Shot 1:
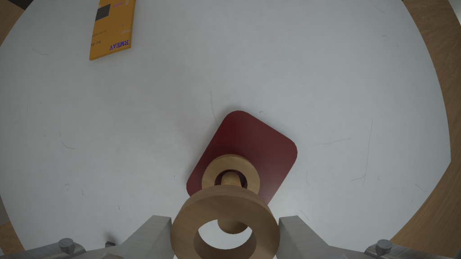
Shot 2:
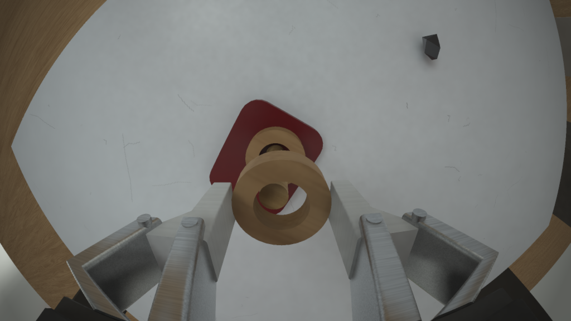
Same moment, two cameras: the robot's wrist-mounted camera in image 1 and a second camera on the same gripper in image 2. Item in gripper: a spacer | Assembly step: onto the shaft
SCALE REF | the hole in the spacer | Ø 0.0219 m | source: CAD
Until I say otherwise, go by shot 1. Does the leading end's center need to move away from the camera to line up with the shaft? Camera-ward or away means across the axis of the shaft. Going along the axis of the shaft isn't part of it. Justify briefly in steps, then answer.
Shot 1: leading end at (225, 228), shaft at (233, 221)
Shot 2: leading end at (281, 193), shaft at (273, 196)
Let g be the gap along the axis, d the offset away from shot 1's camera, and s the offset to the right in shot 1
s ≈ -3.5 mm
In shot 1 it looks 2.9 mm out along the axis: 0.49 g + 0.87 d + 0.04 s = 2.9
In shot 2 it looks -1.6 mm out along the axis: 0.48 g - 0.87 d + 0.09 s = -1.6
Solving: g = 1.8 mm, d = 2.5 mm
Answer: No

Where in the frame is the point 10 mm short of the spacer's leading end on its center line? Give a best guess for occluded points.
(225, 242)

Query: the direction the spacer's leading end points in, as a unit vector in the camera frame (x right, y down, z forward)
[0.00, 0.00, 1.00]

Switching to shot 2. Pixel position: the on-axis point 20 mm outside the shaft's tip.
(272, 223)

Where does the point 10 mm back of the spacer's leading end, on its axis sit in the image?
(281, 205)

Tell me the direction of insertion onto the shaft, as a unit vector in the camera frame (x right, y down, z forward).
[-0.01, -0.33, 0.94]

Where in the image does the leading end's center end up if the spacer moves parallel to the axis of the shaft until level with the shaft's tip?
(281, 191)

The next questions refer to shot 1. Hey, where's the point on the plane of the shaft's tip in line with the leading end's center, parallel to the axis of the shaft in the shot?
(225, 226)

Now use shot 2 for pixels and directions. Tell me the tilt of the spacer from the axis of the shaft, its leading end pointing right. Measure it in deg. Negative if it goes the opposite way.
0
